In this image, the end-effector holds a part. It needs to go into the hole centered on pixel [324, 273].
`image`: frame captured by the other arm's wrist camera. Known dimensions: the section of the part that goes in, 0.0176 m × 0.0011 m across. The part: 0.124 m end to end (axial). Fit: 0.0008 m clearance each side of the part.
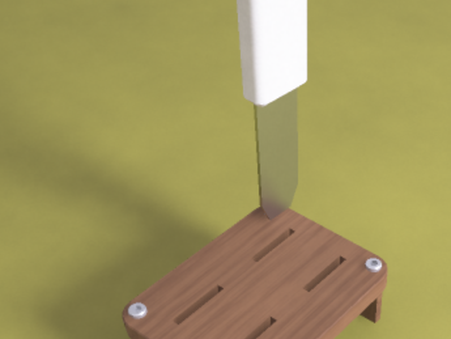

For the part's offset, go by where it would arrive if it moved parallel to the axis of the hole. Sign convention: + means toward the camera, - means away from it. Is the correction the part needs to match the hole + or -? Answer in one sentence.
The correction is +.
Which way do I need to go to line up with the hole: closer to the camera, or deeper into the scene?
Closer to the camera.
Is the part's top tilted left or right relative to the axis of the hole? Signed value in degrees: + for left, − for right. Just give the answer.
-2
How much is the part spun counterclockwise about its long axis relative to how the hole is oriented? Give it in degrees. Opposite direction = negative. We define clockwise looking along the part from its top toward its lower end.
-2
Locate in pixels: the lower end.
(280, 213)
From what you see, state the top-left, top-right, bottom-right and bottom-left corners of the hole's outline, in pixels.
(302, 288), (339, 255), (346, 259), (309, 292)
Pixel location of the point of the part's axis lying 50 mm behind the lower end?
(275, 73)
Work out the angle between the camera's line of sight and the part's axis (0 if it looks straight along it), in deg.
51 deg
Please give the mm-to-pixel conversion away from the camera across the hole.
2.2
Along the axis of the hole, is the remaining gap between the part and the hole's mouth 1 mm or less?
Yes
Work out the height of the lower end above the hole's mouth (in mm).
0 mm
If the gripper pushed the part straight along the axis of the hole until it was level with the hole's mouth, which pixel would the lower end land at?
(280, 214)
